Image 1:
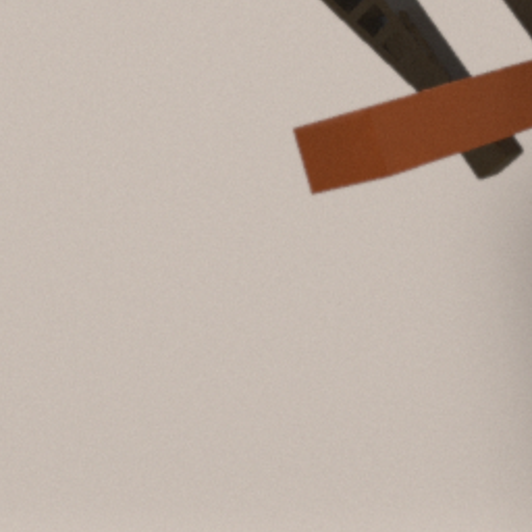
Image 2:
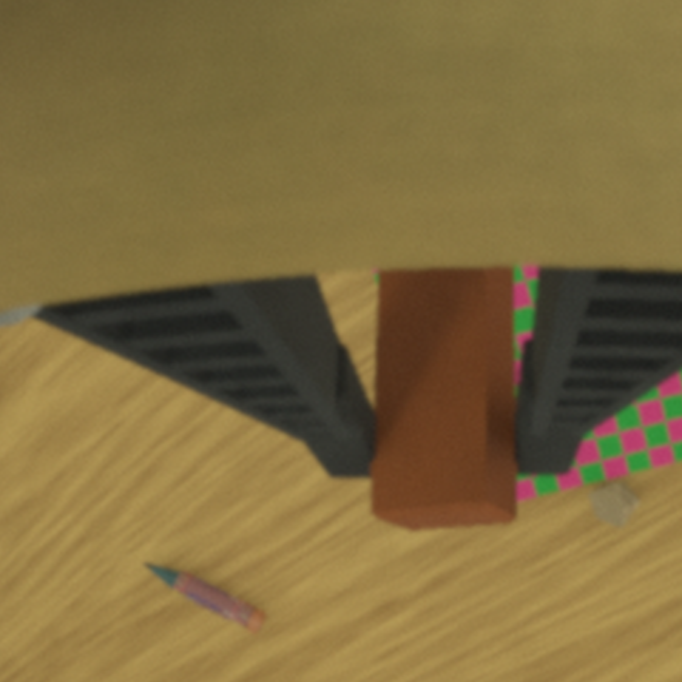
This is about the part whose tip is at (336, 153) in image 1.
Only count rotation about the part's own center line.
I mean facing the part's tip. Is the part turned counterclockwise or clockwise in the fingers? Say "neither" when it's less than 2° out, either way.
Clockwise
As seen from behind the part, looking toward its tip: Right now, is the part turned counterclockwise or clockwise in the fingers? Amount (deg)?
Counterclockwise, 22°
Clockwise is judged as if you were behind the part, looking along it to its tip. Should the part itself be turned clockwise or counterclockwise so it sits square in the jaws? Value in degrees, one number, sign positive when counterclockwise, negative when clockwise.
-22
